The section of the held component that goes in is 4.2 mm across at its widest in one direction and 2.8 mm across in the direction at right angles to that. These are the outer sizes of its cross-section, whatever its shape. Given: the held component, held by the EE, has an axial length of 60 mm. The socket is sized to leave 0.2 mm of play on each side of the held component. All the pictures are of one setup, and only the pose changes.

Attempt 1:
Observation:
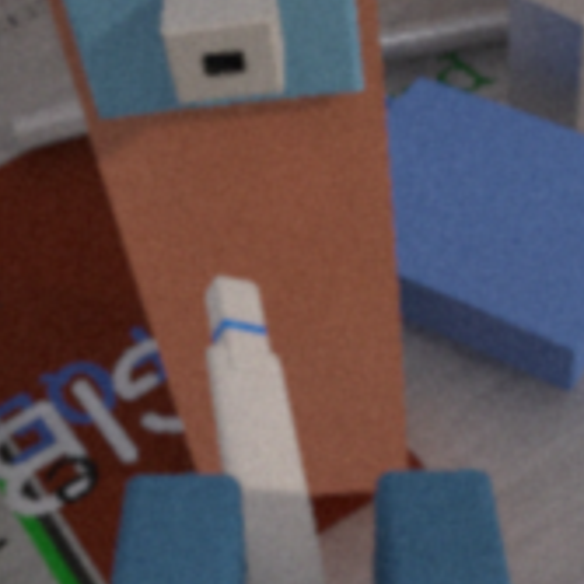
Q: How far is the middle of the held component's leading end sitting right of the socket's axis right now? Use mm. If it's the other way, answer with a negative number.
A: 1

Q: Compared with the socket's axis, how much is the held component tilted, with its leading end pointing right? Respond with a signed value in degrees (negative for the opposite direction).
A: -8

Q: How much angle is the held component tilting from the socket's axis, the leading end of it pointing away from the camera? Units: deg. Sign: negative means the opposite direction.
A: 2

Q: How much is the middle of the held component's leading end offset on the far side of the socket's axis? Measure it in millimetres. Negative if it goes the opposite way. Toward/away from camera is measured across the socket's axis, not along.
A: 6

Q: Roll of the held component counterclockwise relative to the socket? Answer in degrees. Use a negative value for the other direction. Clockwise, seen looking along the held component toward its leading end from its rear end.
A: -31

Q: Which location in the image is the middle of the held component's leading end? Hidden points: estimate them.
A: (230, 290)

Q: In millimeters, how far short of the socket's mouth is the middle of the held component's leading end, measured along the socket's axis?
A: 27 mm

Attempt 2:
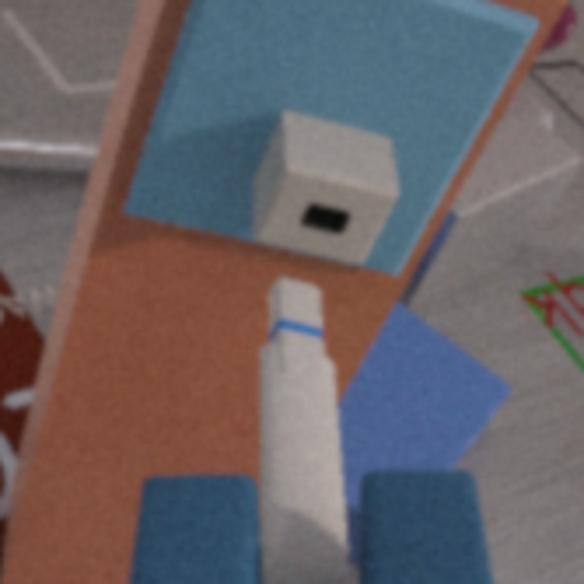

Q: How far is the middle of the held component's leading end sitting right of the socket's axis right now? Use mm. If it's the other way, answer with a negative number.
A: -3

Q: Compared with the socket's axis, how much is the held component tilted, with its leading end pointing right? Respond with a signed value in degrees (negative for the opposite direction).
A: 0

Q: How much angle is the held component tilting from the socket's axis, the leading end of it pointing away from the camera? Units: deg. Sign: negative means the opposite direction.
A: -1

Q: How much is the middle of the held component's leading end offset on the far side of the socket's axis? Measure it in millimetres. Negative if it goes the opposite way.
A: 2

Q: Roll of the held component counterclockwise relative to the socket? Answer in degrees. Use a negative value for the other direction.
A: -3

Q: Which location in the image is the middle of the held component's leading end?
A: (293, 291)

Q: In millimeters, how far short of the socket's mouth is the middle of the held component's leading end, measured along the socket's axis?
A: 8 mm

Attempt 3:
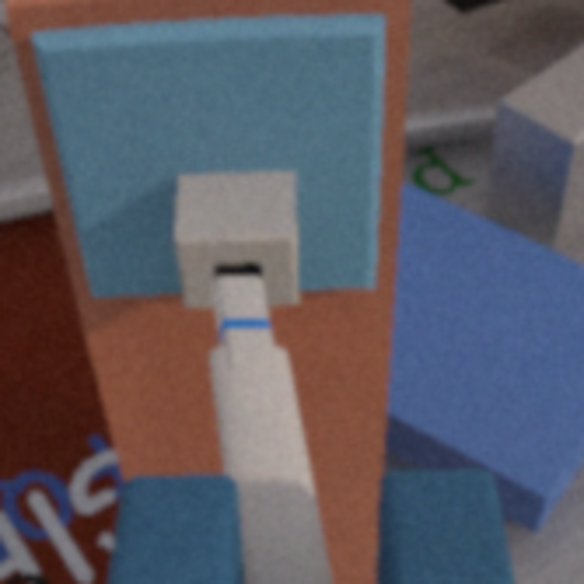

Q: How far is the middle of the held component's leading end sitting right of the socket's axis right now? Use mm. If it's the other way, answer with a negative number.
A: 0

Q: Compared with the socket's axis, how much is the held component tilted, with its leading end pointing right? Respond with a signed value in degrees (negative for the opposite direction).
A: -8

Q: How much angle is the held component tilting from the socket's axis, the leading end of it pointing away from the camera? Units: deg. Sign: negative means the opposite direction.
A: 1

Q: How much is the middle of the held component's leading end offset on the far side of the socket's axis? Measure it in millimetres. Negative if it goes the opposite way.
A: -3

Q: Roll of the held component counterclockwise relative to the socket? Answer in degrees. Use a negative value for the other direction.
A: -12

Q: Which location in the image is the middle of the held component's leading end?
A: (236, 286)

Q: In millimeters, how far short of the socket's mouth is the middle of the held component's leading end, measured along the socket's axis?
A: 4 mm

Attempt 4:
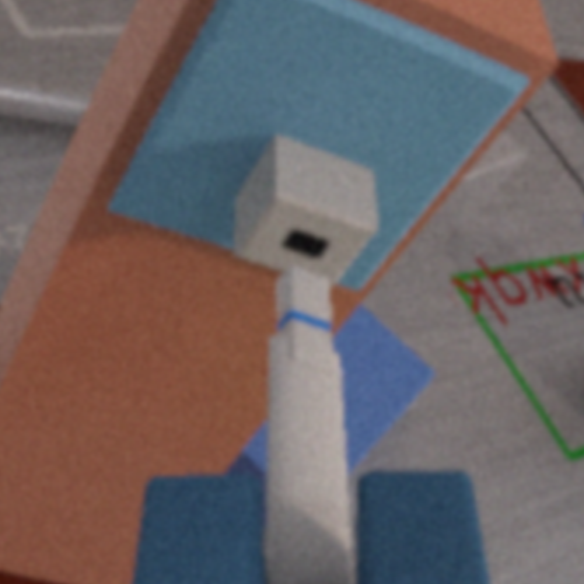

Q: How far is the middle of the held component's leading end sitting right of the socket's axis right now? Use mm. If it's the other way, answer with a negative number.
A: 0

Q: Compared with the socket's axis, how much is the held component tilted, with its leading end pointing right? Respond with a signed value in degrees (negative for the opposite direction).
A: 0

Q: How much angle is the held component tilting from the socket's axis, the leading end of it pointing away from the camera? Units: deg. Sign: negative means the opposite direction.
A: 0

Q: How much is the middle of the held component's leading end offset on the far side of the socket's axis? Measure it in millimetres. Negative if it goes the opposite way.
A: -6

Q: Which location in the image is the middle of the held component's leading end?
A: (302, 281)

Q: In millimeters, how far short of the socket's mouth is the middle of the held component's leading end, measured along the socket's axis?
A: 11 mm

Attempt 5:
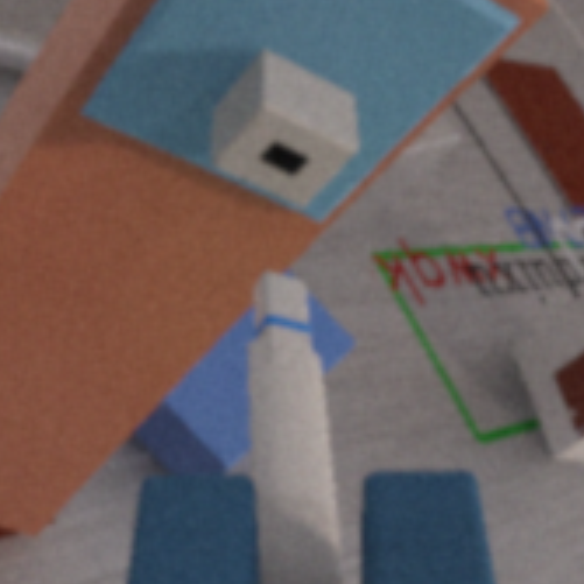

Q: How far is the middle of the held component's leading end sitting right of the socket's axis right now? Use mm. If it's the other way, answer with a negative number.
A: -1

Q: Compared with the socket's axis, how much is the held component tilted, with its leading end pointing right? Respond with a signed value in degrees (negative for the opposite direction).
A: -3

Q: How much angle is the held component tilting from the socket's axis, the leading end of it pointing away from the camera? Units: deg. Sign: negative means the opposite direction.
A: 1

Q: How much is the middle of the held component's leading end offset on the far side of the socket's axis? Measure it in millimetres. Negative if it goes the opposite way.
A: 1

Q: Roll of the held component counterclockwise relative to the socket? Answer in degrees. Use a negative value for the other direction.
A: 9

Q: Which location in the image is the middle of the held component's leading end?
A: (278, 285)

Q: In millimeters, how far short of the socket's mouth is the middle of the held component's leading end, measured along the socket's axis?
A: 16 mm

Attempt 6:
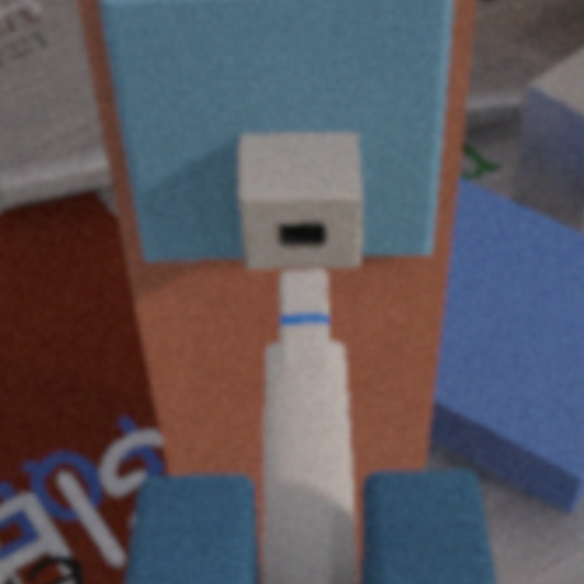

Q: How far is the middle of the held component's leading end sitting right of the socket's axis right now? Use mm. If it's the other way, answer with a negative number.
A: 0

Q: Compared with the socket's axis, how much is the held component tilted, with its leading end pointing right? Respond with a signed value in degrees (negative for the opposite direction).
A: 0

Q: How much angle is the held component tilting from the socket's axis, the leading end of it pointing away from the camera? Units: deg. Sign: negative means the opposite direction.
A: 0

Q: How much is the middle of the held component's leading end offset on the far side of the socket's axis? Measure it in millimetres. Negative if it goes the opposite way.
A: 0

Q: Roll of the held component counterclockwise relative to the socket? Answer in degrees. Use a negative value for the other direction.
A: 0

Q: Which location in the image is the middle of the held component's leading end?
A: (303, 280)

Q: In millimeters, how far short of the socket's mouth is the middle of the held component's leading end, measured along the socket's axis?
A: 6 mm
